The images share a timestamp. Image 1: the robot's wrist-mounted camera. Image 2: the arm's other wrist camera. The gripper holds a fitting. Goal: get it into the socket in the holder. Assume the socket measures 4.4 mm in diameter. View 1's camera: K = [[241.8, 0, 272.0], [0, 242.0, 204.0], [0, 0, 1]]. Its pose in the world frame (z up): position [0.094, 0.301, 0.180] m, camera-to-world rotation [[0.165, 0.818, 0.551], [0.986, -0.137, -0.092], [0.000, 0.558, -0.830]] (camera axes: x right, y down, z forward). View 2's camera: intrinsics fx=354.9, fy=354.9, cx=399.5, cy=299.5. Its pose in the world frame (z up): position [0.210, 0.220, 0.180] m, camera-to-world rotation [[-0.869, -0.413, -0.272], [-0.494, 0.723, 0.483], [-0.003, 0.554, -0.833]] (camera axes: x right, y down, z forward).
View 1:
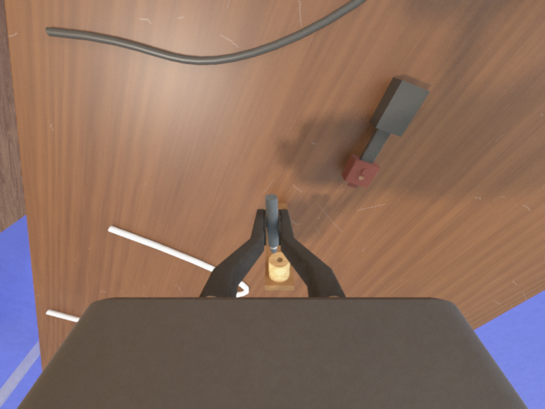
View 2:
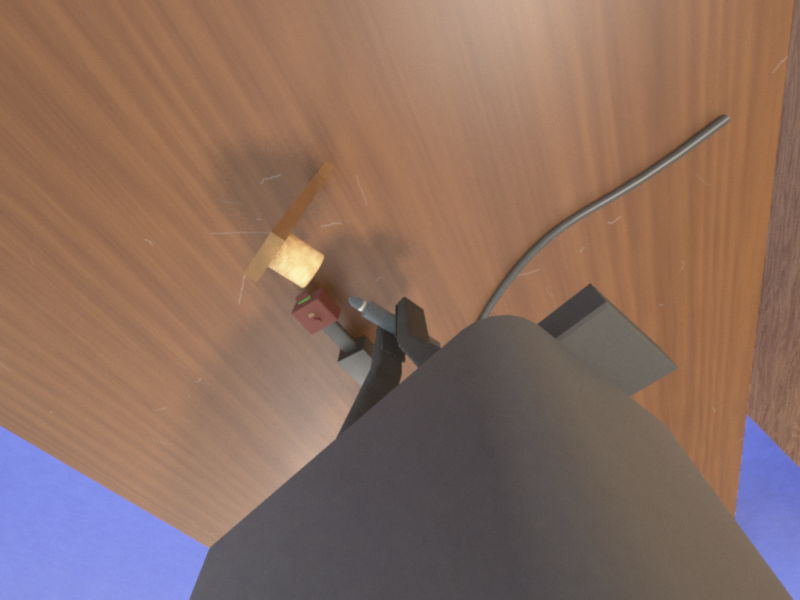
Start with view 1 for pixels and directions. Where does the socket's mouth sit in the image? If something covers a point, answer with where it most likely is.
(279, 259)
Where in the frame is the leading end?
(273, 252)
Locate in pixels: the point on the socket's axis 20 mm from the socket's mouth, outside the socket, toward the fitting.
(280, 235)
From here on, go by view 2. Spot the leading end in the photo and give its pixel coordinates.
(349, 298)
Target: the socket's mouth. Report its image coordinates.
(313, 271)
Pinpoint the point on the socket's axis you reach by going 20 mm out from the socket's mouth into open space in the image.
(361, 302)
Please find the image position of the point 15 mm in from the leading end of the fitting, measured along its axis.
(386, 319)
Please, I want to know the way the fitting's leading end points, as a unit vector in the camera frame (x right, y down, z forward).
[-0.80, -0.50, -0.33]
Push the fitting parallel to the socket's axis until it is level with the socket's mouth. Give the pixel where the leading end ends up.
(314, 275)
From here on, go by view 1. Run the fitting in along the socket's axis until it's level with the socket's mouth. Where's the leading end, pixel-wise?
(273, 268)
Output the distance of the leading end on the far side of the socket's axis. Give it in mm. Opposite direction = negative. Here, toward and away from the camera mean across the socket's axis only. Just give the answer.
-7.6
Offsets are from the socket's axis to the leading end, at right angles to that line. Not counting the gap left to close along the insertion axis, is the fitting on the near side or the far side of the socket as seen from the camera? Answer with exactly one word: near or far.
near
